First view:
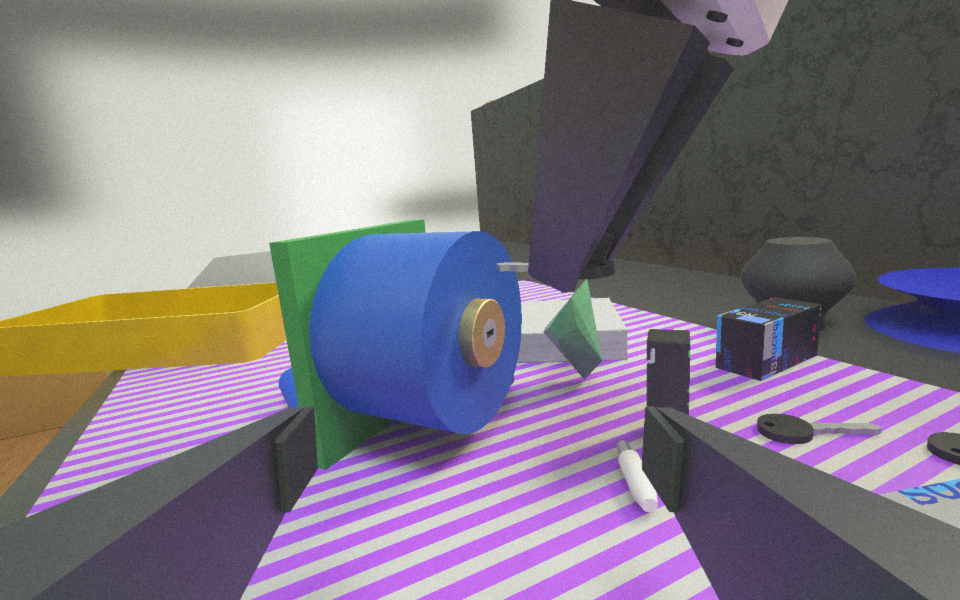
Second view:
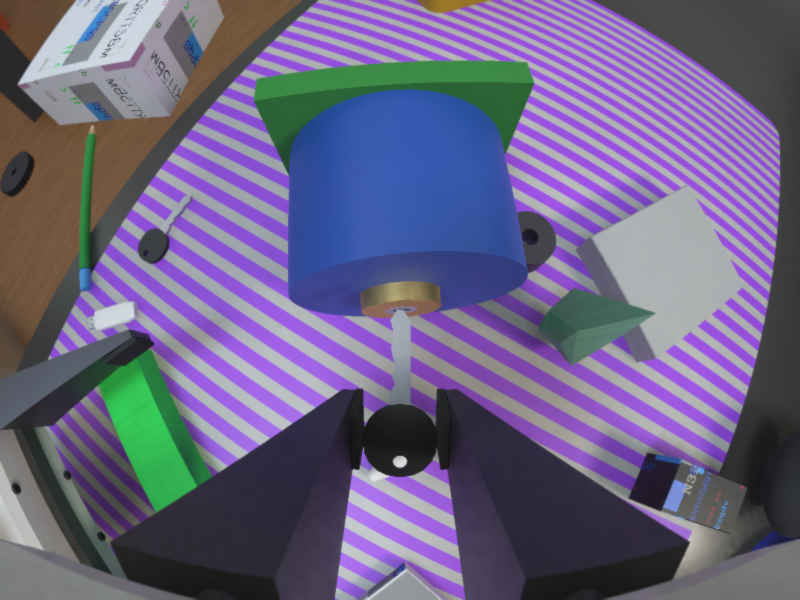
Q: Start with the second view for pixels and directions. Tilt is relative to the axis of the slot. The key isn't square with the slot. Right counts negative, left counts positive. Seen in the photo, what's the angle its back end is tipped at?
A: 5°

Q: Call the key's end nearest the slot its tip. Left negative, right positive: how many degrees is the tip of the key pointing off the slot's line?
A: 5°

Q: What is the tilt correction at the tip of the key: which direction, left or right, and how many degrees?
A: Left, 5°

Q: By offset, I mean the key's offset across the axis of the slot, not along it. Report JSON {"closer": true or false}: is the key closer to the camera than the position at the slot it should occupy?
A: {"closer": true}
